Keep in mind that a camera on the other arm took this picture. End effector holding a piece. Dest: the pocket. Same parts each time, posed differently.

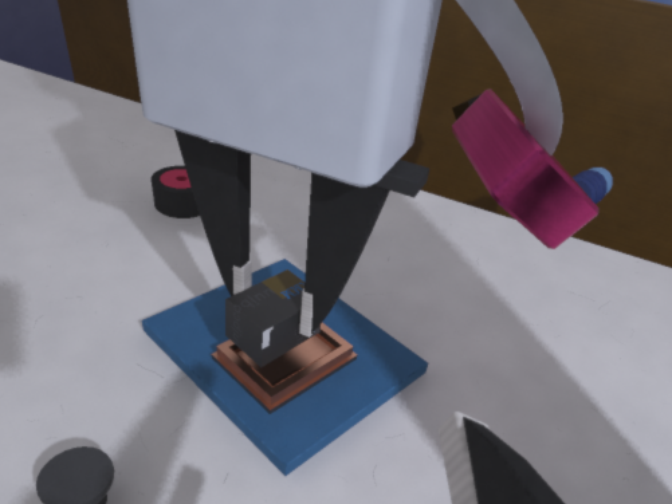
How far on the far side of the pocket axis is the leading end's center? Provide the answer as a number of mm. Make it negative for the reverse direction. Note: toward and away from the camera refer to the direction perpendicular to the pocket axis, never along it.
-1
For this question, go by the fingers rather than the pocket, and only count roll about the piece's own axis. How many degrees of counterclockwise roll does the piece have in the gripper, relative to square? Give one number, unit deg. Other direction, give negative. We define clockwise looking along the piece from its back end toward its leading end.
-20
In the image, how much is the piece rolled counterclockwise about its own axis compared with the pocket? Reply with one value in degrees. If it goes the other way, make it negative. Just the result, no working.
2
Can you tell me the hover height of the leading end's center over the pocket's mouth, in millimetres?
8

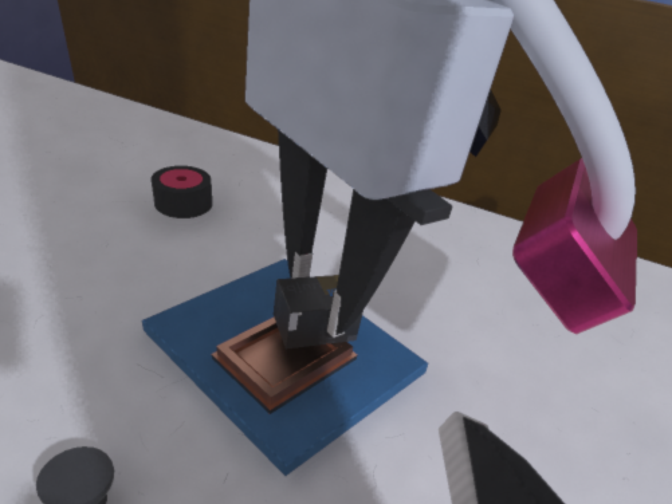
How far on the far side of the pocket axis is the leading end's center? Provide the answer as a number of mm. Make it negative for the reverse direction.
14
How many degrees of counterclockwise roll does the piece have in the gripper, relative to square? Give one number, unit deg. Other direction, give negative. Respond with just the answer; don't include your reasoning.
-17
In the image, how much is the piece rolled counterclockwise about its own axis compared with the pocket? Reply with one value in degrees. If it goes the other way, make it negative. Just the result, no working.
-25
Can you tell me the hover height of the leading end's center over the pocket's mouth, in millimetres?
1

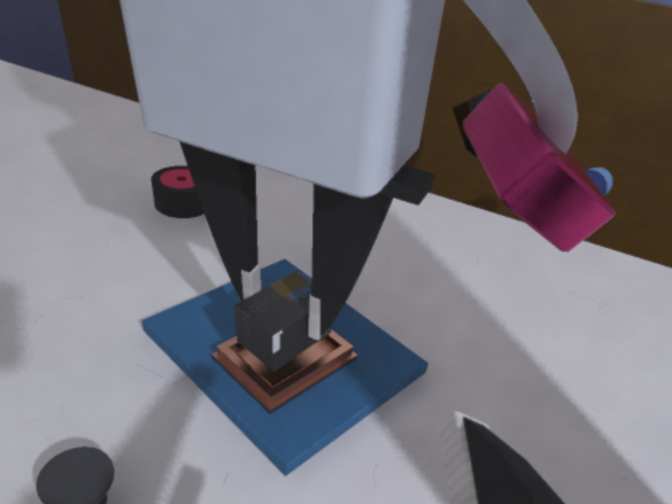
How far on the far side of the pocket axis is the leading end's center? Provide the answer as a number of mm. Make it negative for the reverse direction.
-3
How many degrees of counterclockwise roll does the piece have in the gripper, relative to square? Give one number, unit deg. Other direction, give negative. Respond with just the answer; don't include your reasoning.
-18
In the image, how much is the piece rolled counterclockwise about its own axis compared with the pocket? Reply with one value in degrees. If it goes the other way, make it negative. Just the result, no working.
2
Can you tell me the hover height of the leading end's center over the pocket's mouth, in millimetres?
9
